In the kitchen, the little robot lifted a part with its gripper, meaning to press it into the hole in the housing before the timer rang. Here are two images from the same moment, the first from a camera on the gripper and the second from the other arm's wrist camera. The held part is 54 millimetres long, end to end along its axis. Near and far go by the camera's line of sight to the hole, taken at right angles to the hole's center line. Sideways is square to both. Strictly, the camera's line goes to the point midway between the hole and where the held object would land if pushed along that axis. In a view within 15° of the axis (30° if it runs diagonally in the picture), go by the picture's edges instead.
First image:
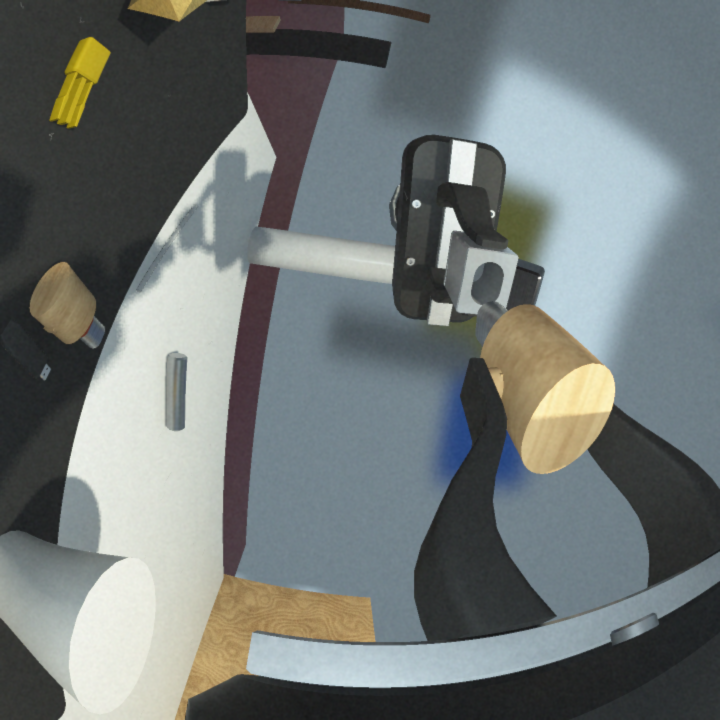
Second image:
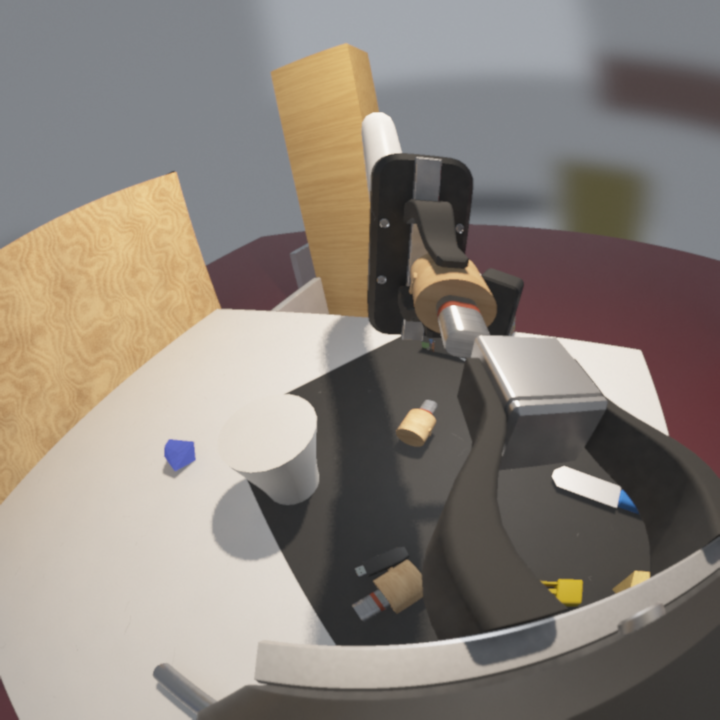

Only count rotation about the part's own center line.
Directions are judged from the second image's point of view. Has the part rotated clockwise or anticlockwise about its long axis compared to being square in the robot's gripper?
clockwise

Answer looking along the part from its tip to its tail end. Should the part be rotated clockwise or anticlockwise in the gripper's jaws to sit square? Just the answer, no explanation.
anticlockwise

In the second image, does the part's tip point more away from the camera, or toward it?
toward

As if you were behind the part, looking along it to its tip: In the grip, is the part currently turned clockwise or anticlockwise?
anticlockwise
